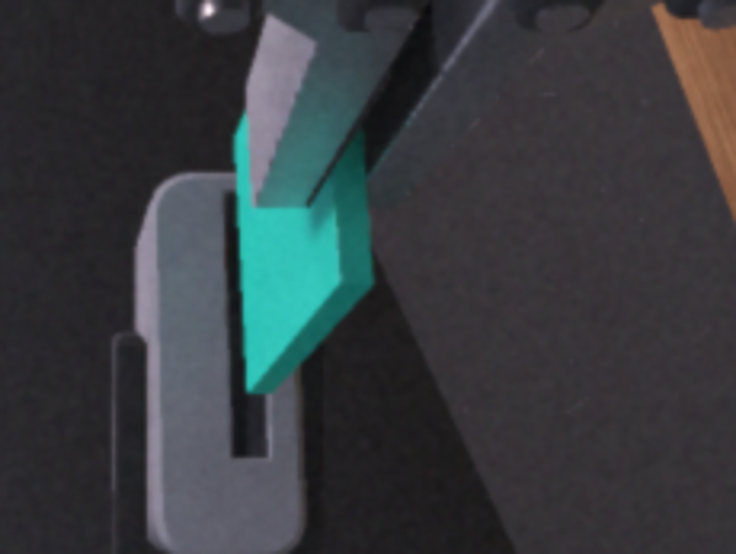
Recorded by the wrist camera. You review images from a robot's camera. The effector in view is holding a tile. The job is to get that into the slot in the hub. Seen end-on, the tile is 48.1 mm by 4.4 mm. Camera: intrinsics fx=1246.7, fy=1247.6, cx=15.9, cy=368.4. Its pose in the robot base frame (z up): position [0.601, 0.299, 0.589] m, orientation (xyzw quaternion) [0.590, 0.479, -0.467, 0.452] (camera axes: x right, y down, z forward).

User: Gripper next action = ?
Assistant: Tilt the tile's tail end 7° down in the image, pivoting on its leading end. Move the tile 9 mm down in the image. Then push it straight in.
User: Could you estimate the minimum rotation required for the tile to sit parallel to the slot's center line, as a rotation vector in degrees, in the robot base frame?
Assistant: [2, 1, -6]
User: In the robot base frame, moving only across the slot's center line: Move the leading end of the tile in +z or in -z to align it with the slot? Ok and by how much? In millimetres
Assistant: 0 mm
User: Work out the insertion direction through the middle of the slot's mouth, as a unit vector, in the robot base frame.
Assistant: [0.00, -0.98, -0.17]
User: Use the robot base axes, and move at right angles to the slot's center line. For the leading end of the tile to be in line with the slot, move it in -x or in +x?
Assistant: +x
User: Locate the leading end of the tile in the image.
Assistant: x=252, y=262
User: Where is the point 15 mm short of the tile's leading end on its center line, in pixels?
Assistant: x=268, y=235
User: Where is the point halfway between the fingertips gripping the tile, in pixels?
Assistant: x=321, y=146
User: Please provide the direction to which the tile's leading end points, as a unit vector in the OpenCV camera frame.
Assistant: [0.01, 0.23, 0.97]
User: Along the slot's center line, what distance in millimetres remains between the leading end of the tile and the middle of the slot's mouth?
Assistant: Unclear from nearly end-on: about 0 to 15 mm. A look from the side would settle it.
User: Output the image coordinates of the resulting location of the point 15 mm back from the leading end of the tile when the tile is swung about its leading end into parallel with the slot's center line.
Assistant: x=267, y=244
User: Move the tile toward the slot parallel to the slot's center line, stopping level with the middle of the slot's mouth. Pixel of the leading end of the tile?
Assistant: x=243, y=275
